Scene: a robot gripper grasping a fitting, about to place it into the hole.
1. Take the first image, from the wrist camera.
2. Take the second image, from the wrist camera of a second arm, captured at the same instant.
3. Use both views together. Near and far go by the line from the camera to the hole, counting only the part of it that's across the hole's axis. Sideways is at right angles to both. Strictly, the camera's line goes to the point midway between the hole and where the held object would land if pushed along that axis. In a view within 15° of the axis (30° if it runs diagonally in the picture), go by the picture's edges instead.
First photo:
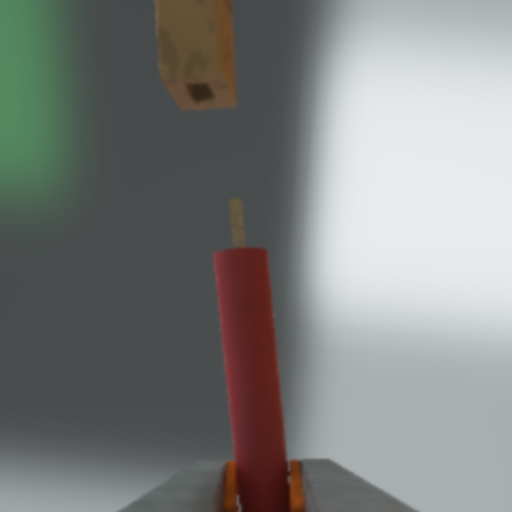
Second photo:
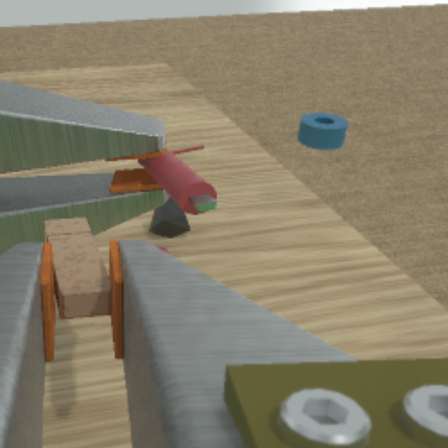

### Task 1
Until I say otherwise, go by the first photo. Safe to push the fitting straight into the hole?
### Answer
Not yet. Swing the fitting's tail end 3 degrees to the left, pivoting on its tip. Twist it 8 degrees anticlockwise, as seen from its tail end. Shift the fitting 3.0 mm to the left and 28.6 mm toward the viewer. Then slide it straight in.
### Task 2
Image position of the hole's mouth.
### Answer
(200, 92)
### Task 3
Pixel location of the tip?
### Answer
(235, 202)
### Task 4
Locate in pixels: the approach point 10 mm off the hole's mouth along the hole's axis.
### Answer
(207, 210)
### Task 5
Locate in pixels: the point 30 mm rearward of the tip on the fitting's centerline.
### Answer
(259, 439)
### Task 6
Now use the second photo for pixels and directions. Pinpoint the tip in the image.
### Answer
(207, 207)
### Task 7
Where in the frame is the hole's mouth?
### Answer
(65, 231)
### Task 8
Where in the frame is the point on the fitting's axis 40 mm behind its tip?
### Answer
(159, 162)
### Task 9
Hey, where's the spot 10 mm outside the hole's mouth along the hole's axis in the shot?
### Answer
(60, 213)
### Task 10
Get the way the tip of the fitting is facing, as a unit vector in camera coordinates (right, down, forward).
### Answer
[0.13, 0.39, -0.91]
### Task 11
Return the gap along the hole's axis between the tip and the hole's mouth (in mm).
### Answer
2.9 mm
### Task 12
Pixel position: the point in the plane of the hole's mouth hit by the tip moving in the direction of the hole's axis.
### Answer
(211, 212)
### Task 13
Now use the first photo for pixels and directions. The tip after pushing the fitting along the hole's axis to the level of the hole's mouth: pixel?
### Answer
(234, 178)
